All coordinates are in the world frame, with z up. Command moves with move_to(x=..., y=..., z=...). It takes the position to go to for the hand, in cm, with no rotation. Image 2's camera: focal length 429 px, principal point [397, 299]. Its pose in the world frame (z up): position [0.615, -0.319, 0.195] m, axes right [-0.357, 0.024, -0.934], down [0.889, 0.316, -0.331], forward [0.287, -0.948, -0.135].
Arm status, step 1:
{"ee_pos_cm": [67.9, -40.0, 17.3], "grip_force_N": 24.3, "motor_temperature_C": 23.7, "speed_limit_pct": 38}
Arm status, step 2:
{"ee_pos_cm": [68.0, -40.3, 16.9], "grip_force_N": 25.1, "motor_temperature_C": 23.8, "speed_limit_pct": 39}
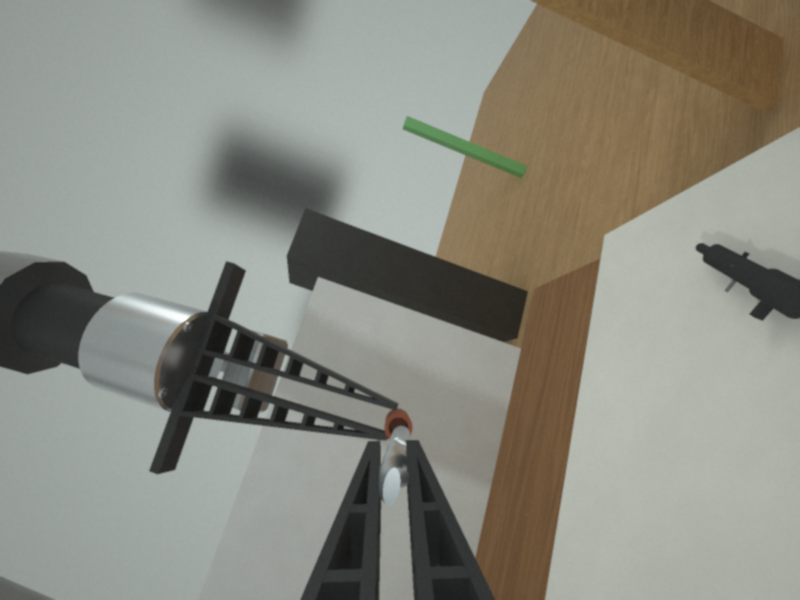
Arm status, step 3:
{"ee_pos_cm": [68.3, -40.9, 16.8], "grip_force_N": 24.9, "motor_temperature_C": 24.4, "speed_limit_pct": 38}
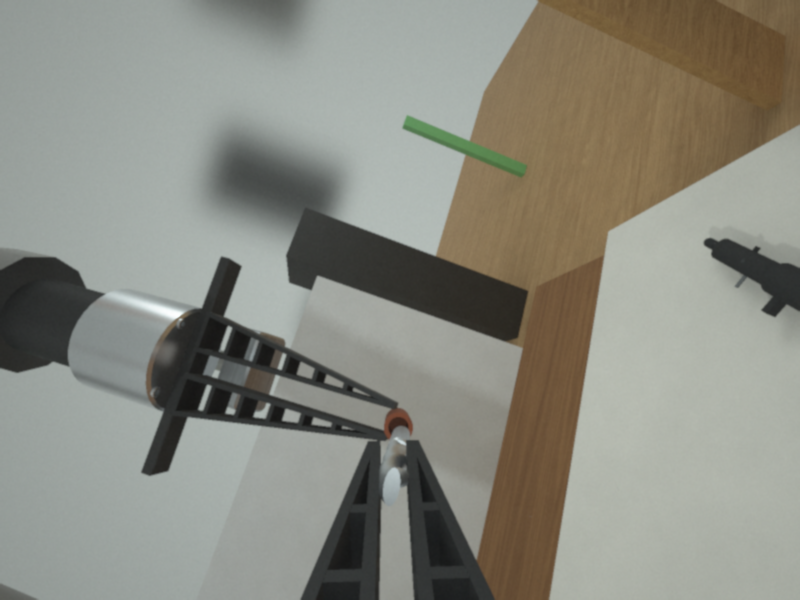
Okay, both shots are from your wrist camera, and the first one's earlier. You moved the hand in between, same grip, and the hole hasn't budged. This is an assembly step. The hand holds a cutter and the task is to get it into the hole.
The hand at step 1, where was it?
[67.9, -40.0, 17.3]
